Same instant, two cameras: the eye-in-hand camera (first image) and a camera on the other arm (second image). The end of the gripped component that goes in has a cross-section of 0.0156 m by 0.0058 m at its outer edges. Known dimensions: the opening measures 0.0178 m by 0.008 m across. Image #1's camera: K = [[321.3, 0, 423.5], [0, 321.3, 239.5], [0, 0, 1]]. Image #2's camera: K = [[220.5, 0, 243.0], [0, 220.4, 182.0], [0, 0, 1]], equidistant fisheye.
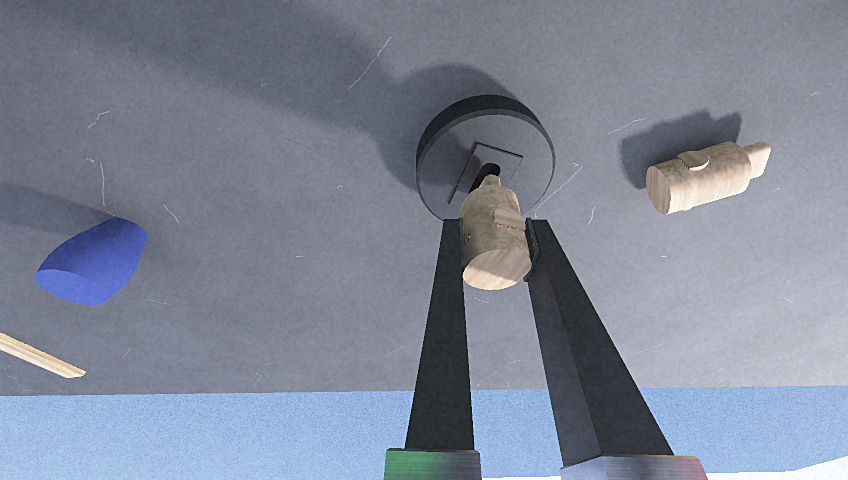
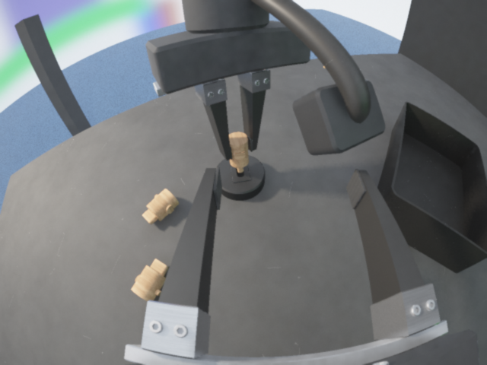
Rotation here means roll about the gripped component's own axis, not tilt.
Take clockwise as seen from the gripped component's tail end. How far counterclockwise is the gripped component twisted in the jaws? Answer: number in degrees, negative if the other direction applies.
-19

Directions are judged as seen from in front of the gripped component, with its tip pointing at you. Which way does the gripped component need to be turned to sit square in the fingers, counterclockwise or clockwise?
clockwise

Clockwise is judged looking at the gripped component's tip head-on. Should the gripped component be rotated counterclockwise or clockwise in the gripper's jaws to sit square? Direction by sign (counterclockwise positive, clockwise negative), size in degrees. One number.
-19

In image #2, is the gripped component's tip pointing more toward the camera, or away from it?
away

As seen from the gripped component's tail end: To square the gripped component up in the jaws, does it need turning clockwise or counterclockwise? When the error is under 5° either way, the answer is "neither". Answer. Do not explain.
counterclockwise
